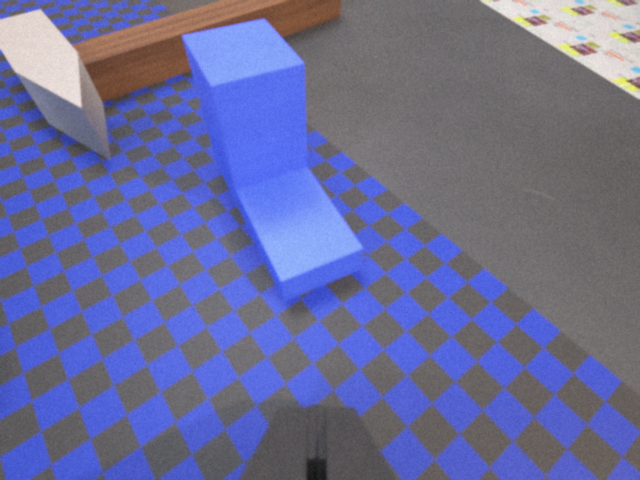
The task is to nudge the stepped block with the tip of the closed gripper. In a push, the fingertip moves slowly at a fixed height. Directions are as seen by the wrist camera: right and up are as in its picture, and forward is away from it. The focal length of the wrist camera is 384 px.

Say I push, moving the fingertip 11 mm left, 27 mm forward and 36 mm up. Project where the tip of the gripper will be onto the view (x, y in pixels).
[283, 273]

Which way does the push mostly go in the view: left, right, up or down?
up

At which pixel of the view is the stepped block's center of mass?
[262, 146]

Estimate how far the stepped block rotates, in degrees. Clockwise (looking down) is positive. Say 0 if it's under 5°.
0
